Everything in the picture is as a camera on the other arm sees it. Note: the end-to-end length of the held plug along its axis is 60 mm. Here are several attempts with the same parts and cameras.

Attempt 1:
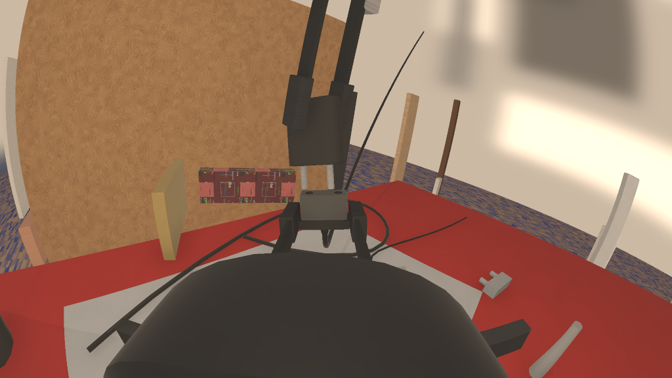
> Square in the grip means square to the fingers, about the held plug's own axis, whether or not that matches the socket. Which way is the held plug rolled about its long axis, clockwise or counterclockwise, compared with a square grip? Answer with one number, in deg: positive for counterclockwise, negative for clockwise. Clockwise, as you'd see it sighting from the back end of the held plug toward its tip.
29.8
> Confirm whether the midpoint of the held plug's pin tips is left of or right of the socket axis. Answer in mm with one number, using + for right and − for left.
-3.8
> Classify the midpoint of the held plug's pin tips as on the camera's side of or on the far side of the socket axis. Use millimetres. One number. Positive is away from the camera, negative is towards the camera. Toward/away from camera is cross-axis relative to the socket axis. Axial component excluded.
2.6
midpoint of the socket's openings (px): [323, 192]

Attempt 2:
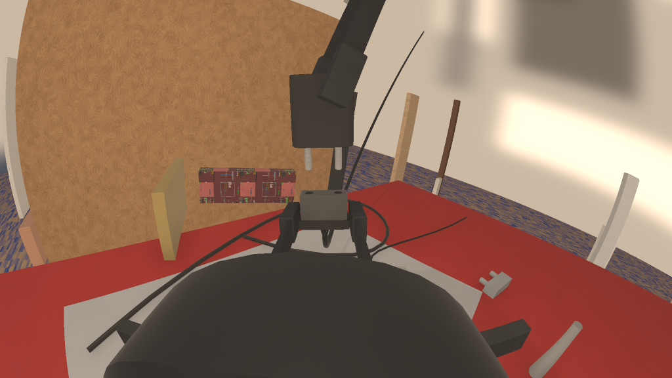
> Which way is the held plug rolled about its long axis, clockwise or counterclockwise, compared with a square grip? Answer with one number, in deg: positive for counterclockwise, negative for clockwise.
-21.2
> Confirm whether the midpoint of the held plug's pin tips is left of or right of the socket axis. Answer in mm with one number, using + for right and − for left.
0.3
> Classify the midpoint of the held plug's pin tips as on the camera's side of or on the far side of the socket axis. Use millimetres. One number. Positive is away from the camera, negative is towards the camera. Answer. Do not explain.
0.0
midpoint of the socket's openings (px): [323, 192]

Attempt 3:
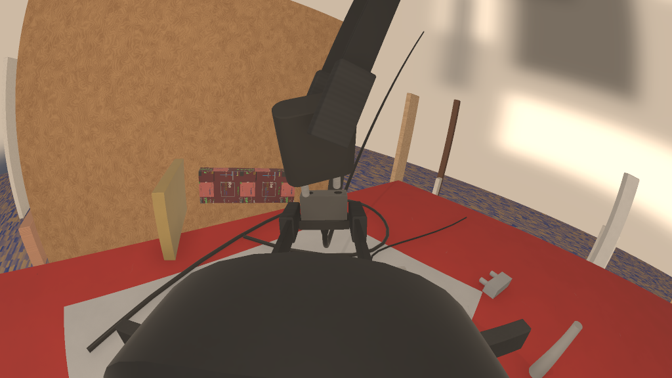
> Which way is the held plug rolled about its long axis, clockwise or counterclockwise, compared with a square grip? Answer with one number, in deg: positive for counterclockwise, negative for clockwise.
-2.8
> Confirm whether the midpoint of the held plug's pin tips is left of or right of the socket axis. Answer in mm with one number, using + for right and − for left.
-1.3
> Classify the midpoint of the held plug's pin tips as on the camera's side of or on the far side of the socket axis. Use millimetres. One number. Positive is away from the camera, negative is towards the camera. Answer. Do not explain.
-15.0
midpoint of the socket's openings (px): [323, 192]

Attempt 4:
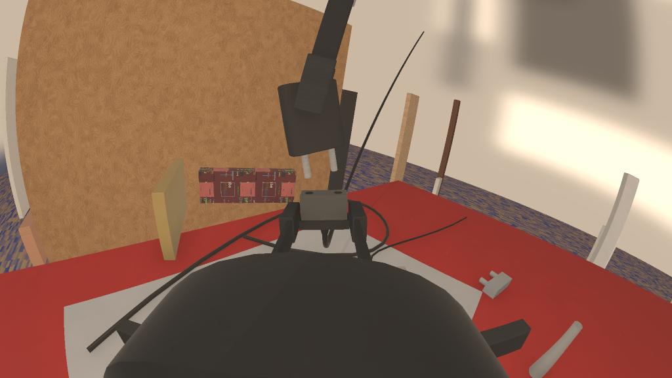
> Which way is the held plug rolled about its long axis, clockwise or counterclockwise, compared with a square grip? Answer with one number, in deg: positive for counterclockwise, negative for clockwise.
26.8
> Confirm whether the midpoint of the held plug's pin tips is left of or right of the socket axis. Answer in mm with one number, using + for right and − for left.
-1.0
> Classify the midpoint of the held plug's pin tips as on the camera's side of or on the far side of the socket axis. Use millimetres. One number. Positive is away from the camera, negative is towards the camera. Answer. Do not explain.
2.5
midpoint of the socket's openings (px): [323, 192]

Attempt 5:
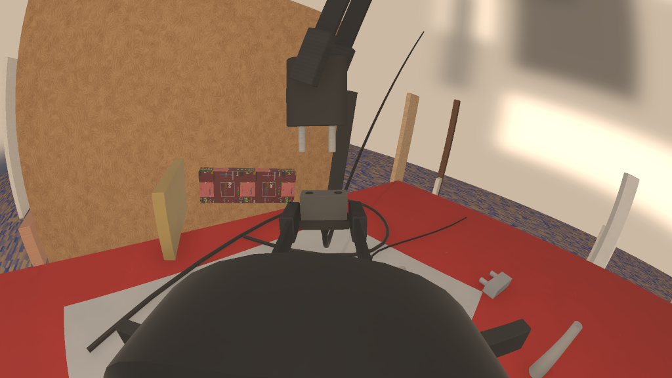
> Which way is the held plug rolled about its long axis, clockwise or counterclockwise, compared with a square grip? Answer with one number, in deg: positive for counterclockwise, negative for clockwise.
18.3
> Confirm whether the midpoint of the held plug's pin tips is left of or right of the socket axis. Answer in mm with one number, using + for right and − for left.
-3.6
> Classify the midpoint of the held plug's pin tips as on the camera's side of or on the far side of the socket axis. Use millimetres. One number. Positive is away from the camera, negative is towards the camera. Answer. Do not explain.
-1.0
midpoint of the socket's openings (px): [323, 192]

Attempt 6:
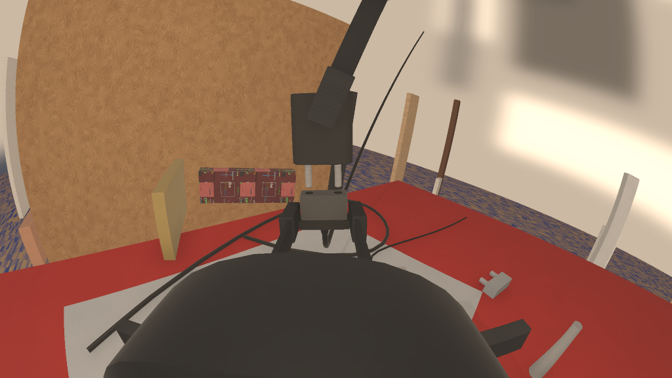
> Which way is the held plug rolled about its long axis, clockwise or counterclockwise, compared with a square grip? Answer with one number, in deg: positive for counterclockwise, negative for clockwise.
0.0
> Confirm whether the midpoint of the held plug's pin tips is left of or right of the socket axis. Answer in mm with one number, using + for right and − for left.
0.0
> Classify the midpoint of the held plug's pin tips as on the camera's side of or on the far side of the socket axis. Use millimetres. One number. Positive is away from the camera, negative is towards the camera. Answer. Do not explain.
0.0
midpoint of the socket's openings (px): [323, 192]

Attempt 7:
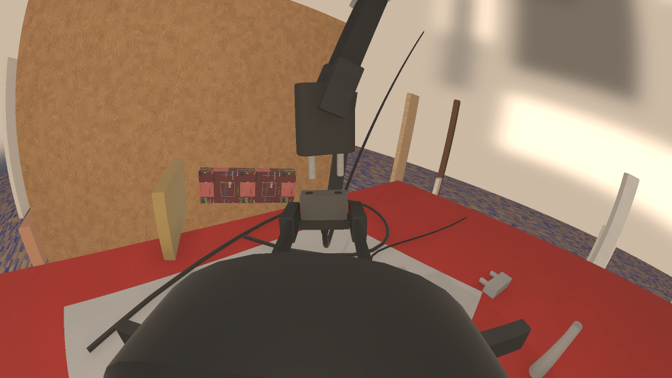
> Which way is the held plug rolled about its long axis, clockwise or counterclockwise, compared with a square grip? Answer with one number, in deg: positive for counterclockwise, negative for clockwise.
0.0
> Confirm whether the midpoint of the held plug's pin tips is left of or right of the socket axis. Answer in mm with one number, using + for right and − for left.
2.3
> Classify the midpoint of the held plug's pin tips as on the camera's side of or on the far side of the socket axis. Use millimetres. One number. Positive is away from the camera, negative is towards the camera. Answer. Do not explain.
0.9
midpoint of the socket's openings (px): [323, 192]

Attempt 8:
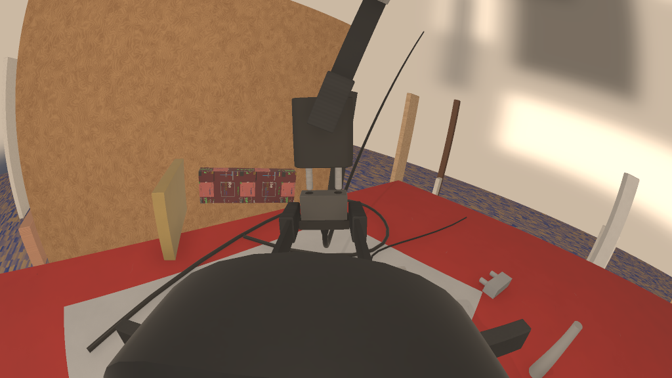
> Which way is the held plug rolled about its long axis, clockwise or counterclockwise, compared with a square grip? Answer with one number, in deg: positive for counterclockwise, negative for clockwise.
0.0
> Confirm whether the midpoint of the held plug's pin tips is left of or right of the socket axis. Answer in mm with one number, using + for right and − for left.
0.4
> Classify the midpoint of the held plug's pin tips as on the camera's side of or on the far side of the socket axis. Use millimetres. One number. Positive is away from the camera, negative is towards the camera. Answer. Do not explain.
1.9
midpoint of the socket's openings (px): [323, 192]
